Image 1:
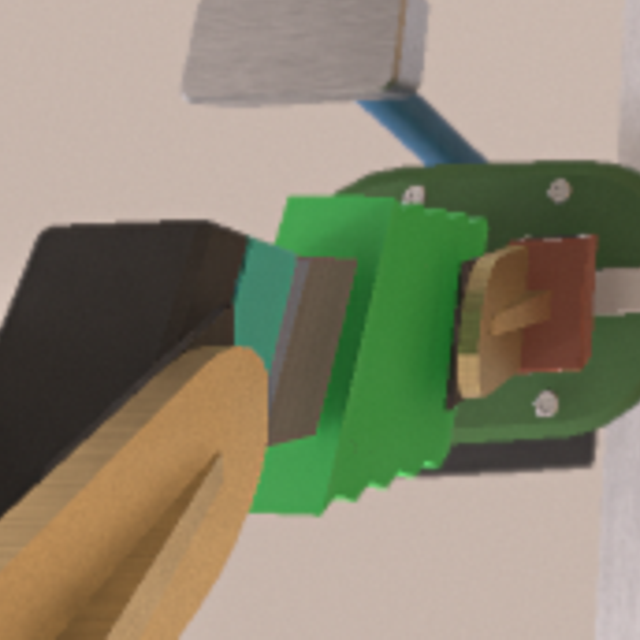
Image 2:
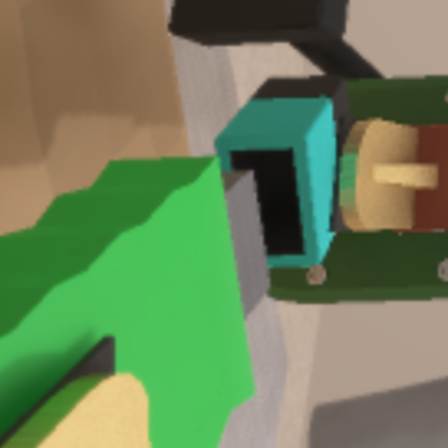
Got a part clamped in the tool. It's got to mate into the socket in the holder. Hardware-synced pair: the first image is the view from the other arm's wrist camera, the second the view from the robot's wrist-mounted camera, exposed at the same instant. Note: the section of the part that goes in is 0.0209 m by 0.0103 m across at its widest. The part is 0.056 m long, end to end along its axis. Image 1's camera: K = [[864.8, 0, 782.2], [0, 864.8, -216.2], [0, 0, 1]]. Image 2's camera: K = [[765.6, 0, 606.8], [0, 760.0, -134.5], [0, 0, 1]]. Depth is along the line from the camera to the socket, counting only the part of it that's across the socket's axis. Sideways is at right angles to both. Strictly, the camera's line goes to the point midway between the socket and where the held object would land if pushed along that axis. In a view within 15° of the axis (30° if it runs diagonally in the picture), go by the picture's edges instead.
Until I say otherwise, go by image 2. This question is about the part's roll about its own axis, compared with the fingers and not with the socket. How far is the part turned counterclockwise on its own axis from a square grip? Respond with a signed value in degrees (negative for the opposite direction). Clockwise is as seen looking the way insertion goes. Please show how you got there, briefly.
Across its tip, its midline runs from (224, 171) to (242, 284)
Square in the fingers, that would run from (228, 171) to (238, 284)
So it's rolled about 4° counterclockwise
So: +4

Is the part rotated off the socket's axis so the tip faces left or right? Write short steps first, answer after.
Tip at (233, 228)
20 mm back along its center line: (148, 312)
If it were straight, that would be at (169, 323)
The difference has a component of 23.7 px left
At about 7.34 px/mm, that's 23.7 / 7.34 = 3.2 mm
Its tail end leans asin(3.2 / 20) = 9° that way, so its tip points right
So: right

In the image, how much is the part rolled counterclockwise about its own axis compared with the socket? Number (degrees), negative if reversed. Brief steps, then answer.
Across its tip, its midline runs from (224, 171) to (242, 284)
Matched to the socket, that would run from (229, 171) to (238, 284)
So it's rolled about 4° counterclockwise
So: +4

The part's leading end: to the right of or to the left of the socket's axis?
left

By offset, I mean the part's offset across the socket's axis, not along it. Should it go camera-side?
No.

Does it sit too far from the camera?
No.
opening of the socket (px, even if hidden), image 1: (191, 389)
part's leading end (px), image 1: (251, 346)
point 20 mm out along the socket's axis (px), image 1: (263, 392)
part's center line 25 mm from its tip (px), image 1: (346, 338)
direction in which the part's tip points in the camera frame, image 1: [-0.06, -0.51, -0.86]
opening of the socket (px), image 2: (267, 203)
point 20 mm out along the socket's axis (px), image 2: (216, 283)
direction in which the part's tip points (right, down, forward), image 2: [0.11, -0.12, 0.99]
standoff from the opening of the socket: 13.4 mm
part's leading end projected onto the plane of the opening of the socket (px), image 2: (266, 179)
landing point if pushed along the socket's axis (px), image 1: (202, 339)
